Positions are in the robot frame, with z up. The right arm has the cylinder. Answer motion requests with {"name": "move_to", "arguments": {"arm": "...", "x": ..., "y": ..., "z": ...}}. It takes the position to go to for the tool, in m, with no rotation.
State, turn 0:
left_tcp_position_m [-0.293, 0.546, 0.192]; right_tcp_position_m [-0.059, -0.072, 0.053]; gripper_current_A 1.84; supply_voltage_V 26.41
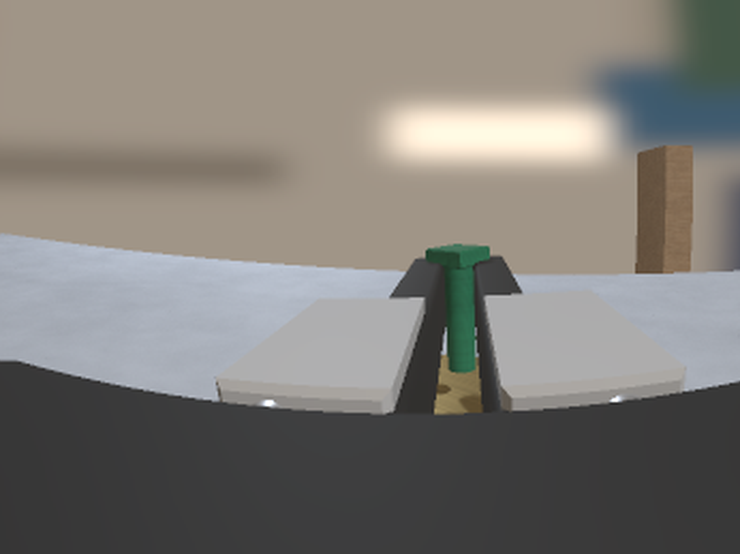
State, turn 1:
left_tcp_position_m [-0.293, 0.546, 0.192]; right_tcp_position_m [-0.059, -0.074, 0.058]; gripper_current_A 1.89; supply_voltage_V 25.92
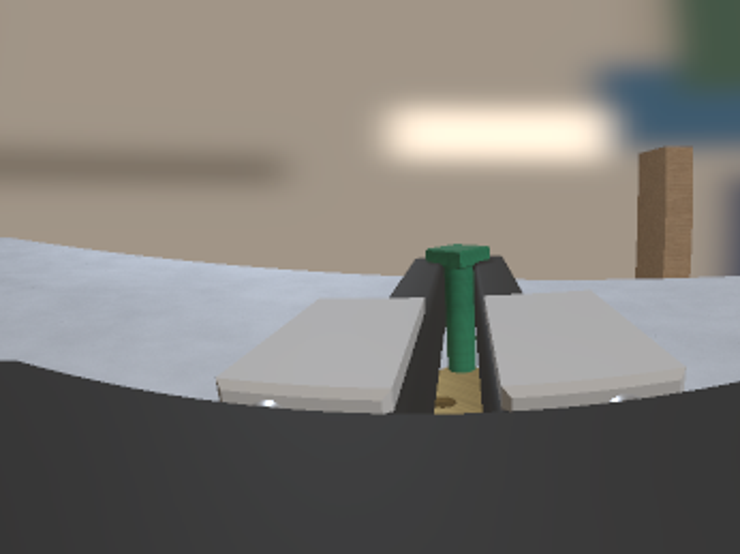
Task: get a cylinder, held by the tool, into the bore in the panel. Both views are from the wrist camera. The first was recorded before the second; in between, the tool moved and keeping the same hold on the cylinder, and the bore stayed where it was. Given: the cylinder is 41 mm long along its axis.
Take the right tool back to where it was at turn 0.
{"name": "move_to", "arguments": {"arm": "right", "x": -0.059, "y": -0.072, "z": 0.053}}
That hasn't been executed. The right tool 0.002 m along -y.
{"name": "move_to", "arguments": {"arm": "right", "x": -0.059, "y": -0.076, "z": 0.058}}
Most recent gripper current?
1.89 A
